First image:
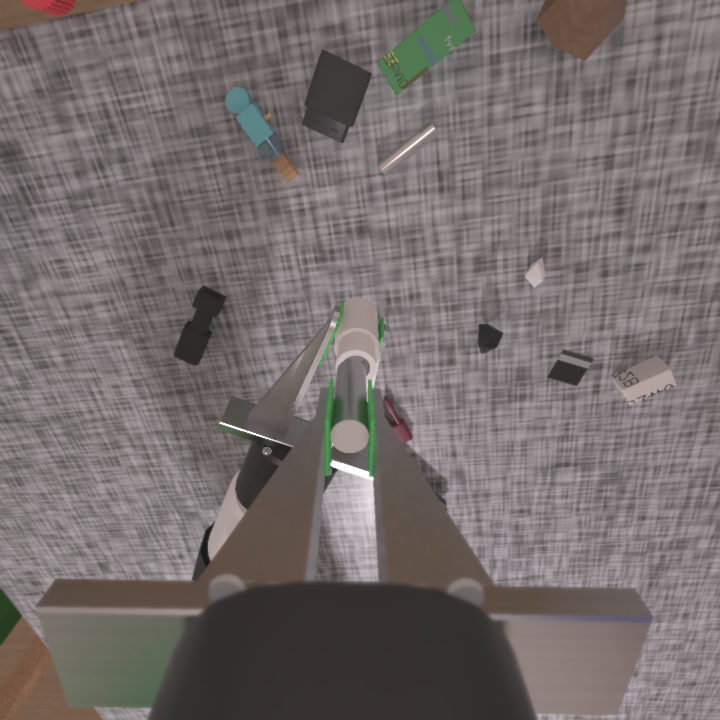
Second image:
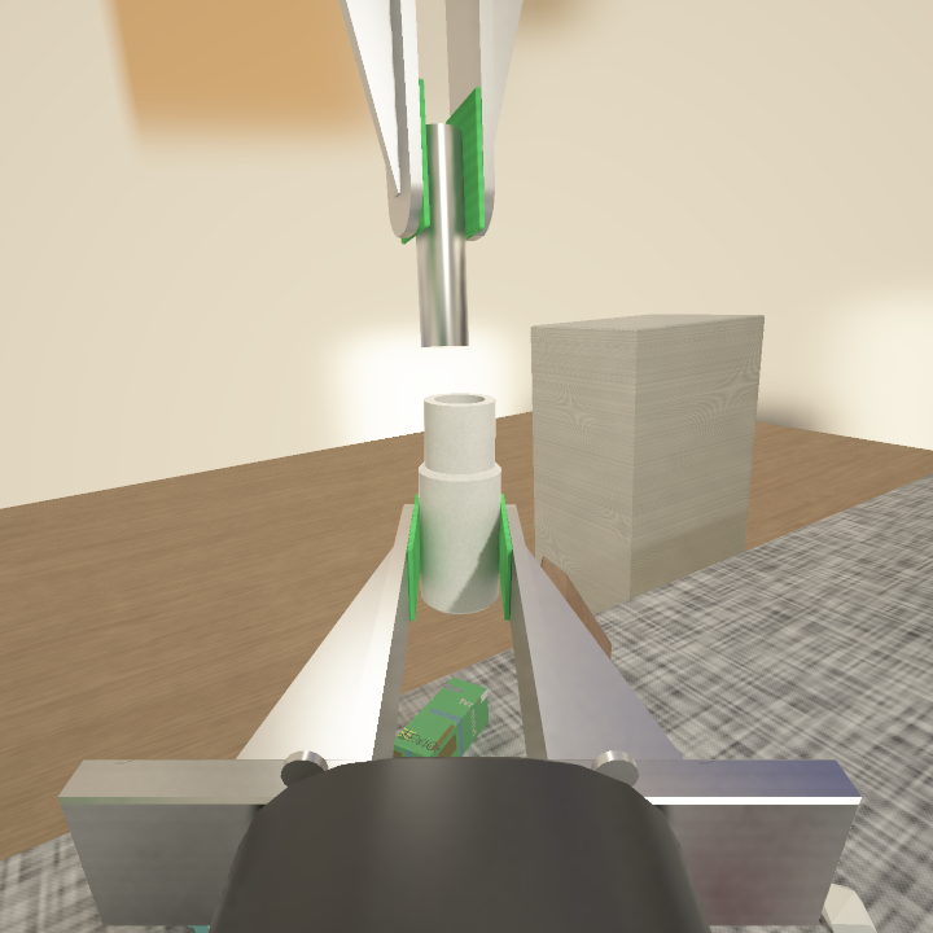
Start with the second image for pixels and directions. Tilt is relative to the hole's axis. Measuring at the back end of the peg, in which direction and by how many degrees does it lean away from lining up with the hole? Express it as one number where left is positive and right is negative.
+2.0°
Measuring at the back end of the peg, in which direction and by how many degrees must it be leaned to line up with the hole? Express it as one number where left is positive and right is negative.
-2.0°
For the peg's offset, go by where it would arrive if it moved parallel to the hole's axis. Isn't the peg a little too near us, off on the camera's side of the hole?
No
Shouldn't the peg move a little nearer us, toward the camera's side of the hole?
Yes
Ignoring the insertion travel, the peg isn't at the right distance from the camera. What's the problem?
It's too far from the camera.
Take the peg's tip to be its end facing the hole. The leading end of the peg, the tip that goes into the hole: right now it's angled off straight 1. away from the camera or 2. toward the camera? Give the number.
2
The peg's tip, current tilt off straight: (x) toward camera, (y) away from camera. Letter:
x
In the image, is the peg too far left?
Yes
